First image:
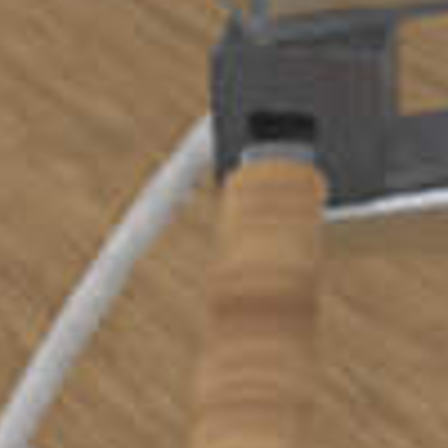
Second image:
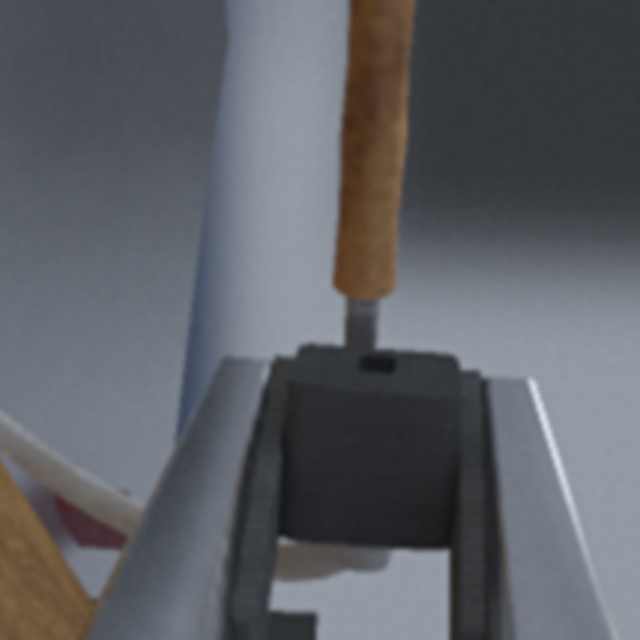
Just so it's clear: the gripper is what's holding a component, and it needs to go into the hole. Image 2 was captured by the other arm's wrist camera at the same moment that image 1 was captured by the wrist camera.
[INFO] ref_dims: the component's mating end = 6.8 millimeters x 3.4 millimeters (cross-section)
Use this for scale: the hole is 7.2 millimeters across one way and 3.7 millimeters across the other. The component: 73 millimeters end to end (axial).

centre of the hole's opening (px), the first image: x=281, y=128
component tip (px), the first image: x=278, y=158
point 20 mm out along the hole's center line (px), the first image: x=240, y=234
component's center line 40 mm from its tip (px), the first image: x=254, y=412
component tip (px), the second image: x=360, y=337
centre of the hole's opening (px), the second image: x=377, y=364
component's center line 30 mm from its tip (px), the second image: x=379, y=39
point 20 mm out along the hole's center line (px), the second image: x=392, y=167
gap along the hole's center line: 2.7 mm
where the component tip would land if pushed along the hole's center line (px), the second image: x=358, y=362
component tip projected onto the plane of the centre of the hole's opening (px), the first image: x=283, y=145
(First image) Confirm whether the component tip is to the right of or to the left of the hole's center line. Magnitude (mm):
right, 0.7 mm
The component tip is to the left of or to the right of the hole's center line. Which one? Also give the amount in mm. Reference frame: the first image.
right, 0.7 mm
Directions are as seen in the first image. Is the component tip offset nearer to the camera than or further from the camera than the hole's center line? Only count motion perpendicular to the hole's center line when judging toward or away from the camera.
further
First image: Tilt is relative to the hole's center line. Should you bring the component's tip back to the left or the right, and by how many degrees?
The right, 8°
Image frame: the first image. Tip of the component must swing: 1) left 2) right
2
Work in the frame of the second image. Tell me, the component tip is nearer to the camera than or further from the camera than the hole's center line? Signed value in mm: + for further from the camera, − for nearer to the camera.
-0.1
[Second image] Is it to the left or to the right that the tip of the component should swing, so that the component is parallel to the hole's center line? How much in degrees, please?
left, 1°
